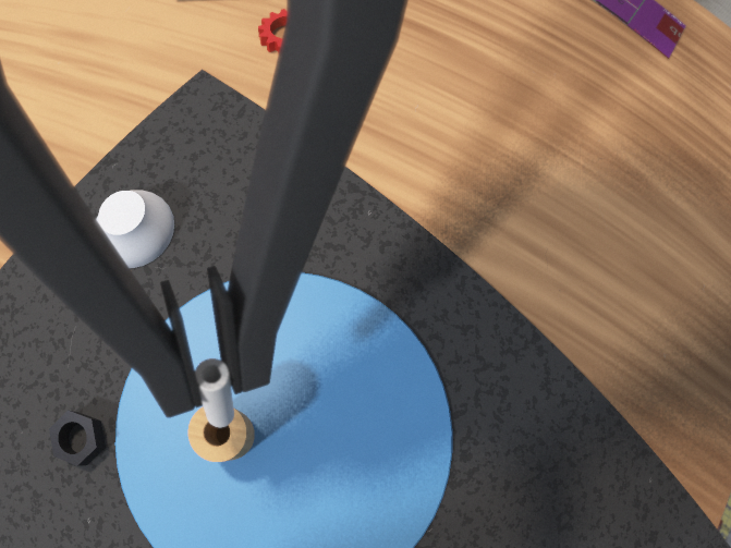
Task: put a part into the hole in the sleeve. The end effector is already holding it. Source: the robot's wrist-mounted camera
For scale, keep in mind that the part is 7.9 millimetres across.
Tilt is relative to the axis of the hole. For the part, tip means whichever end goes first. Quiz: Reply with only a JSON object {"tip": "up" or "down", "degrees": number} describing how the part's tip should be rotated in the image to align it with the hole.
{"tip": "up", "degrees": 13}
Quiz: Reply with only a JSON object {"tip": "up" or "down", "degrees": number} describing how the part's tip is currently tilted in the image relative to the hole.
{"tip": "down", "degrees": 13}
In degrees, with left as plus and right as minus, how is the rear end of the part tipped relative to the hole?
-5°
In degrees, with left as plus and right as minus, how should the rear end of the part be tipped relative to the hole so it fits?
+5°
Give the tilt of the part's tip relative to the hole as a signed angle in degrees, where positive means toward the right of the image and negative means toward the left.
-5°
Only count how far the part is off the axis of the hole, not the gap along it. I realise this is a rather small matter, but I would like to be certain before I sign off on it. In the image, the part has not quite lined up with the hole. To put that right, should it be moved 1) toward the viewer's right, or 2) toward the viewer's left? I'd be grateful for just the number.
2
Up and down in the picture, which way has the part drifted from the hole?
Up
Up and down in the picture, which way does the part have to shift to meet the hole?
Down
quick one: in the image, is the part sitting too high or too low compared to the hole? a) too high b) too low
a
